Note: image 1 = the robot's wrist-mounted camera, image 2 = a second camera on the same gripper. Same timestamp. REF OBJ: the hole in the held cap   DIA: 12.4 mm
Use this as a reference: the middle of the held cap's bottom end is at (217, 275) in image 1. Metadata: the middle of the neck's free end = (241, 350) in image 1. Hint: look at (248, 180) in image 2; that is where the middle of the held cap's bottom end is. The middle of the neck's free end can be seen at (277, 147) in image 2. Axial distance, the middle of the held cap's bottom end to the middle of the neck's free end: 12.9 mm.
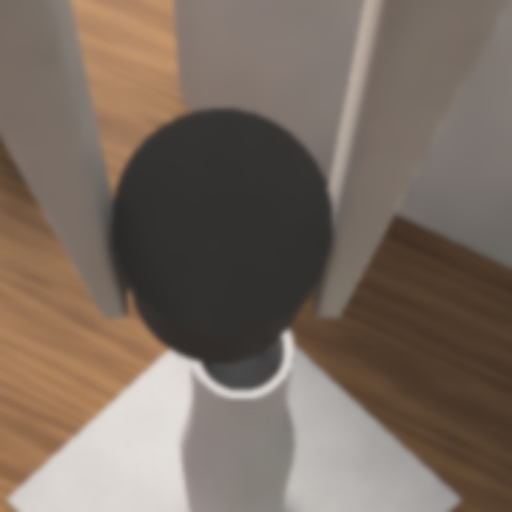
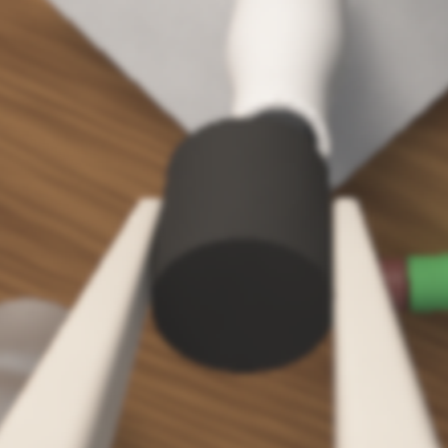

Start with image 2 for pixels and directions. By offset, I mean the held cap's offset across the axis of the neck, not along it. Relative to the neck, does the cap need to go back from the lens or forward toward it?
Back from the lens, 1.4 mm.
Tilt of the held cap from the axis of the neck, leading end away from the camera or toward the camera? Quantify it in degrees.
Toward, 16°
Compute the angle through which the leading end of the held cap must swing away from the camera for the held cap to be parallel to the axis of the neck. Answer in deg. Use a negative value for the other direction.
16
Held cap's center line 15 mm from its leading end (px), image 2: (243, 289)
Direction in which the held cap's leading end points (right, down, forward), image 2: [-0.01, -0.52, 0.85]
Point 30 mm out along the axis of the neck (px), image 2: (264, 279)
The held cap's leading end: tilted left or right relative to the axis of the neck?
Left
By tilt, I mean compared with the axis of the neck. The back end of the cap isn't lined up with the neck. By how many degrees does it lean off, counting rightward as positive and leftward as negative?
+4°
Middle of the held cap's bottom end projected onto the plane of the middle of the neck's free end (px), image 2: (255, 132)
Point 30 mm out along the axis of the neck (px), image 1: (249, 181)
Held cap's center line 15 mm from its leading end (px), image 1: (222, 231)
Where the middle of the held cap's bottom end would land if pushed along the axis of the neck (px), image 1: (218, 335)
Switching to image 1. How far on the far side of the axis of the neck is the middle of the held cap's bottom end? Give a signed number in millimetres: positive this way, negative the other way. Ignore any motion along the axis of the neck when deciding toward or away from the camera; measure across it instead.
1.6
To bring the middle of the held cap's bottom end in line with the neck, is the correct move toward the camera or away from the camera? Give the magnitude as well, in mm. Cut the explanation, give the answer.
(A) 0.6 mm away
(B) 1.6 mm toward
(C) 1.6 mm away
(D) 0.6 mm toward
B
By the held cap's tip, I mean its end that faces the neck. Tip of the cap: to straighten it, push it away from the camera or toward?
Toward
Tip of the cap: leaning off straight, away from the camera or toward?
Away
